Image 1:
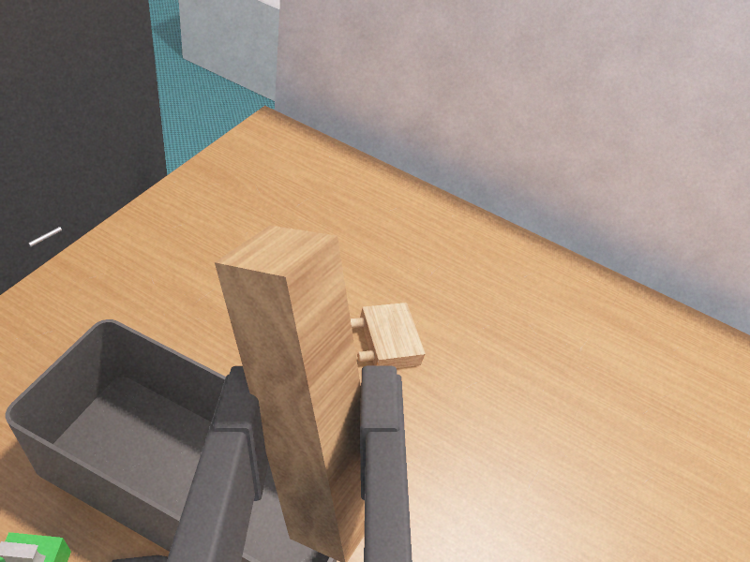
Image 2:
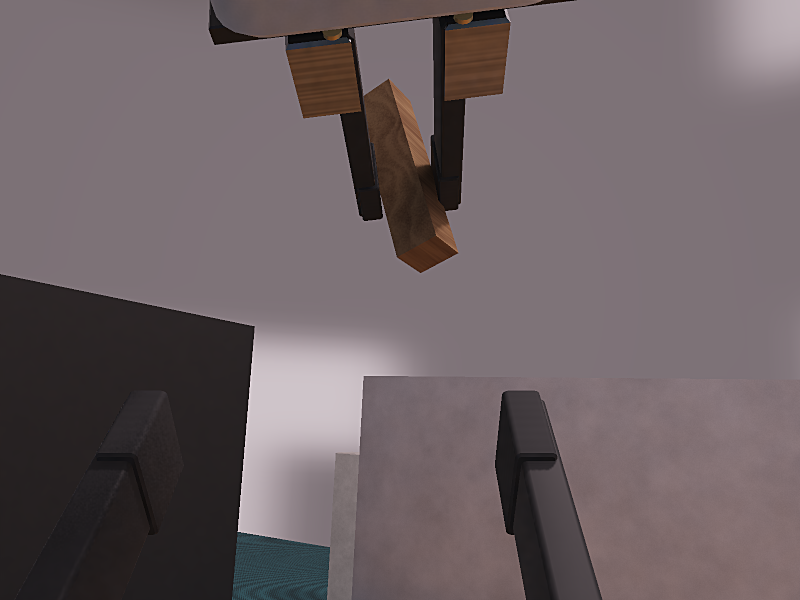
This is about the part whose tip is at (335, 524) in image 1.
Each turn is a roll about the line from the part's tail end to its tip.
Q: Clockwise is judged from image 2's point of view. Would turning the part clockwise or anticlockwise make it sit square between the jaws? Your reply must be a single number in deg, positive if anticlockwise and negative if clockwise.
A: -30
